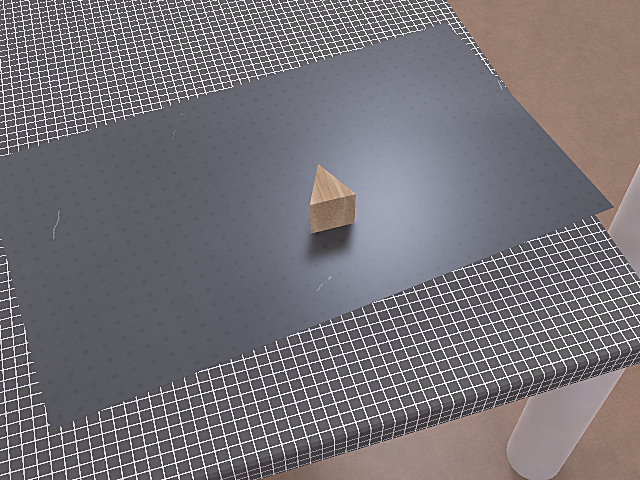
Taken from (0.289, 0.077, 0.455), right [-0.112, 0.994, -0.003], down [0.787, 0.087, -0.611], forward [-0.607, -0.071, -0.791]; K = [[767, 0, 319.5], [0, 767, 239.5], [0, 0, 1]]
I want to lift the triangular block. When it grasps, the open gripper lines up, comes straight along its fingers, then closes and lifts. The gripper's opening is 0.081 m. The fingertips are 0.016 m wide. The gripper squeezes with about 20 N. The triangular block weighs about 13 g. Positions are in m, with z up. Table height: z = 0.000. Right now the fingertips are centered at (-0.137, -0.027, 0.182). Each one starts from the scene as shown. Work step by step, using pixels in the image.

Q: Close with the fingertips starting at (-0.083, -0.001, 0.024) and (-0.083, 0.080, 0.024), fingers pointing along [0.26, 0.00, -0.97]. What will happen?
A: Open fingertips: (274, 191) and (382, 200)
Their height above the table: 0.024 m
Way in: clear.
The fingers overlap it by 0.012 m from their tips.
Width at the pads: 0.031 m
Once gripped, the pads press on it head-on.
Weight: about 13 g
Center of mass: (327, 202)
The pads can hold that.
Answer: It's held firmly, and lifts cleanly.

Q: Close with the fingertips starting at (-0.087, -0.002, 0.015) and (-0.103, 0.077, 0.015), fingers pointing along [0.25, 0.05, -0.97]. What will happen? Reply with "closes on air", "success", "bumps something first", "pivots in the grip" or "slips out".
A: Open fingertips: (273, 195) and (379, 188)
Their height above the table: 0.015 m
Way in: clear.
The fingers overlap it by 0.021 m from their tips.
Width at the pads: 0.018 m
Once gripped, the pads press on it about 25° from head-on.
Weight: about 13 g
Center of mass: (327, 202)
The pads can hold that.
Answer: success

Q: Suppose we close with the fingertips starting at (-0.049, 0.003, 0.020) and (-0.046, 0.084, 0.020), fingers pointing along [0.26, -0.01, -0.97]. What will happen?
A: Open fingertips: (273, 230) and (384, 243)
Their height above the table: 0.020 m
Way in: clear.
Between the pads: nothing. They close 0.005 m to the side of it.
Answer: The fingers miss it, and close on air.
